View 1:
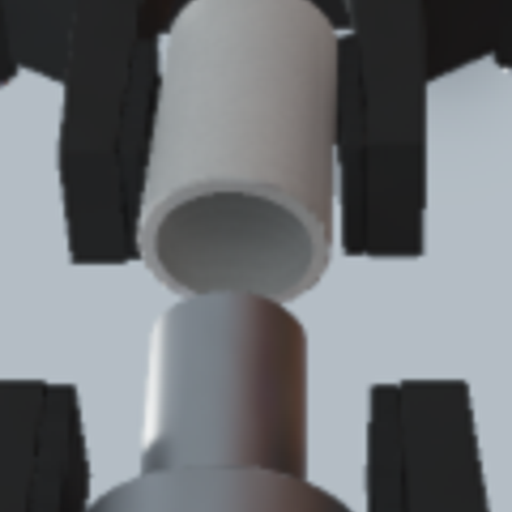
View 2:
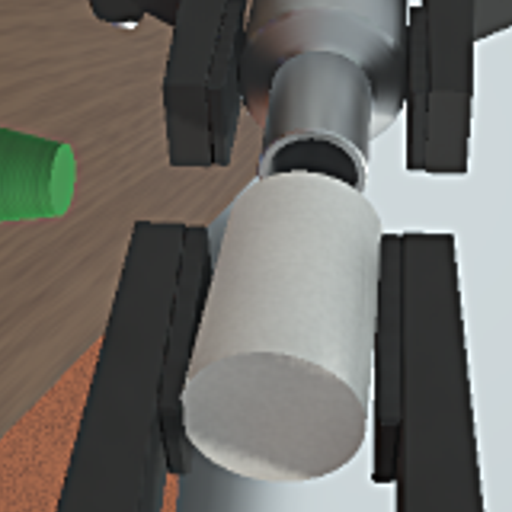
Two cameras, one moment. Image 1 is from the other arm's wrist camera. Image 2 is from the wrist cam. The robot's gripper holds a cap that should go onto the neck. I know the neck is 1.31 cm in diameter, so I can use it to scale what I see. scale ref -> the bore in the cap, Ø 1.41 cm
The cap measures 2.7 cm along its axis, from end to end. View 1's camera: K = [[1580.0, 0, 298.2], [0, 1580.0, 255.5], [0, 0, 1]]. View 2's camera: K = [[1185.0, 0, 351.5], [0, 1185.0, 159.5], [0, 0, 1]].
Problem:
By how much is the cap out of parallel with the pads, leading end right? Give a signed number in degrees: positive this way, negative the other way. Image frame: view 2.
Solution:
+3
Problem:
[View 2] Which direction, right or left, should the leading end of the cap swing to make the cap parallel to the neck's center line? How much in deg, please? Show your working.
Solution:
Leading end at (305, 233)
20 mm back along its center line: (282, 363)
If it were straight, that would be at (291, 363)
The difference has a component of 9.2 px left
At about 10.32 px/mm, that's 9.2 / 10.32 = 0.9 mm
Its rear end leans asin(0.9 / 20) = 3° that way, so its leading end points right
Answer: 3 degrees left
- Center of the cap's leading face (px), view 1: (234, 248)
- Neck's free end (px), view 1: (229, 341)
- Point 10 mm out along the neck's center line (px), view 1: (232, 254)
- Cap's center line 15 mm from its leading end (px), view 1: (245, 135)
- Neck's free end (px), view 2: (312, 175)
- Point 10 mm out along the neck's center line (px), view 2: (307, 228)
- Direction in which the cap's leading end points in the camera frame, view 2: [0.08, -0.58, 0.81]
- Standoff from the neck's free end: 10.7 mm
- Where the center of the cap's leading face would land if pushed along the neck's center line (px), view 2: (312, 176)
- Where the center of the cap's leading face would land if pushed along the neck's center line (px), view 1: (230, 341)
